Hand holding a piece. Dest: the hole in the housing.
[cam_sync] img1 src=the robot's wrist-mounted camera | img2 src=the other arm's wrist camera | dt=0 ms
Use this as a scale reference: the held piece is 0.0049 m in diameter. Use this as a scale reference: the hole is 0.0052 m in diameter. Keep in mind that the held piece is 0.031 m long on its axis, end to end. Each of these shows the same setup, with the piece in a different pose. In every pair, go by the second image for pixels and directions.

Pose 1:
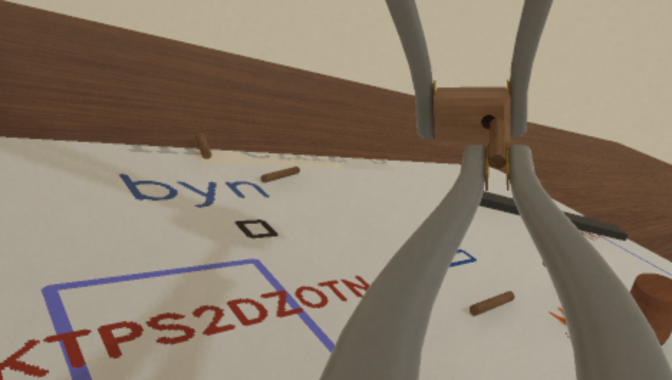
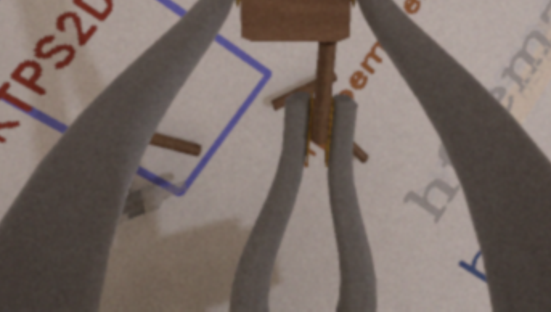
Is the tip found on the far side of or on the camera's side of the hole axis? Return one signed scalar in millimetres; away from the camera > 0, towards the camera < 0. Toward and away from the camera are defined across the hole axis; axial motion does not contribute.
0
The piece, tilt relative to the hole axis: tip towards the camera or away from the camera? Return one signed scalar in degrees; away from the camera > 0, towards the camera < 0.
-4
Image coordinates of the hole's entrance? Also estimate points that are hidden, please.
(317, 31)

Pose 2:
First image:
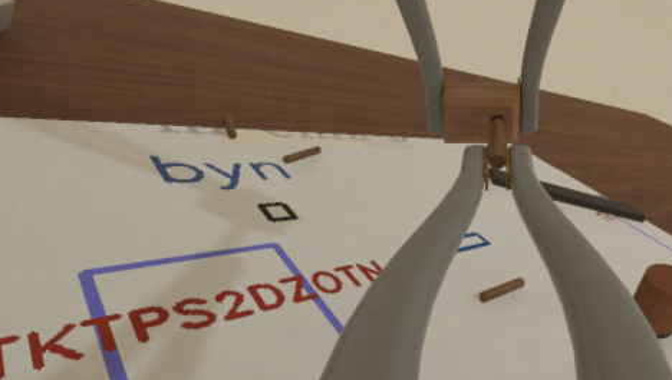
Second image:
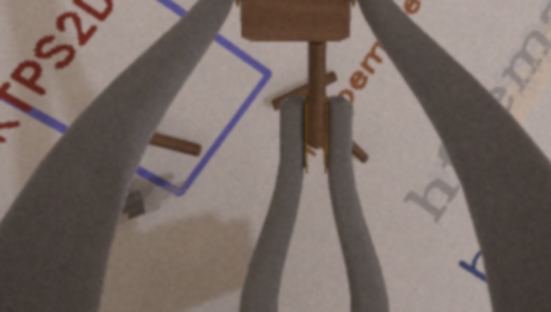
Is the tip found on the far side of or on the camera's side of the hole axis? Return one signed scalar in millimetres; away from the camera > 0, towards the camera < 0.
0
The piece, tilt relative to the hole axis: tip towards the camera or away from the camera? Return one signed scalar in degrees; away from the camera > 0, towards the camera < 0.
0
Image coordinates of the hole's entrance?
(317, 31)

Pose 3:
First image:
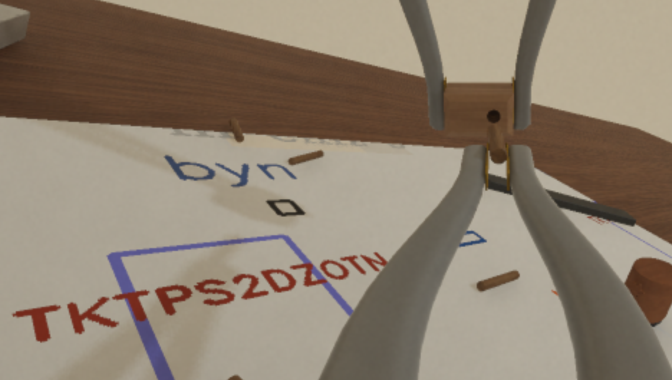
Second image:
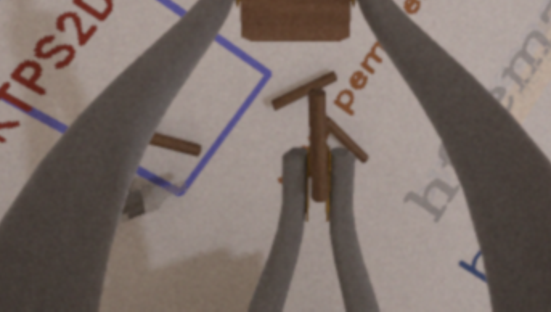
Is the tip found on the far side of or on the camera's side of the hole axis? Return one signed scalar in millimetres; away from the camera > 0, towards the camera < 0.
0
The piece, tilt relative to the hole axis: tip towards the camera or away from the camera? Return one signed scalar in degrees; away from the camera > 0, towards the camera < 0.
5
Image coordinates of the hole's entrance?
(317, 31)

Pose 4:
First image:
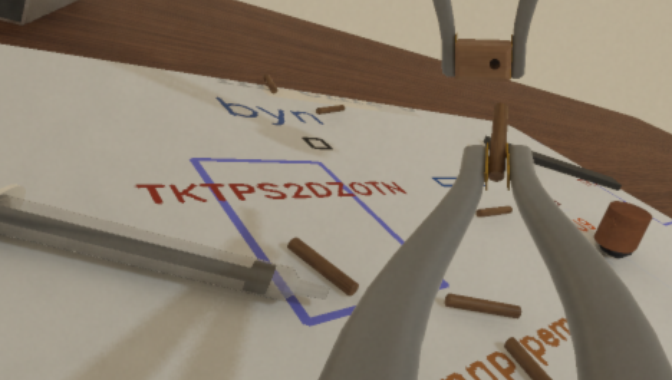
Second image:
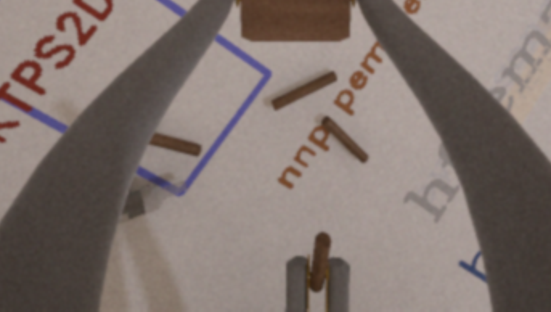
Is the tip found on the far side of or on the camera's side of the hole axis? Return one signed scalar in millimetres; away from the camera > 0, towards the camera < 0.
2
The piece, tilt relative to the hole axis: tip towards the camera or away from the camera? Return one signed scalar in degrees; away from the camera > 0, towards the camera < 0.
-22
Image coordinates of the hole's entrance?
(317, 31)
